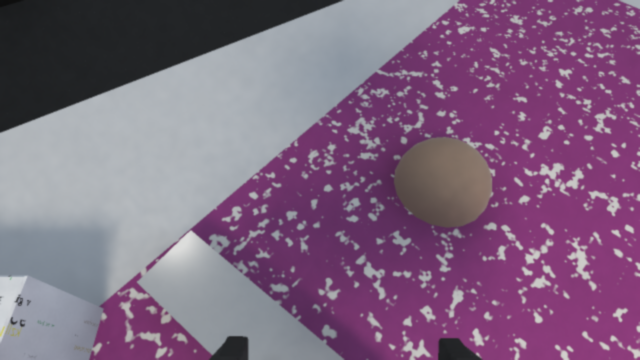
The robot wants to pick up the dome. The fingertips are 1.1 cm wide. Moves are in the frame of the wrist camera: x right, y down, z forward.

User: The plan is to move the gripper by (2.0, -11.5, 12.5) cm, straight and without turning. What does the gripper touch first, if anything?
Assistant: Nothing

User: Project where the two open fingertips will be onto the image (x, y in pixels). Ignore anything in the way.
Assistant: (315, 91) and (407, 93)

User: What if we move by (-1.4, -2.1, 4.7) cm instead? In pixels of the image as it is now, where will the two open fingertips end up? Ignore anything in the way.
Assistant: (238, 258) and (373, 259)

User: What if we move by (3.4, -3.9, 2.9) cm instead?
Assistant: (346, 223) and (498, 225)
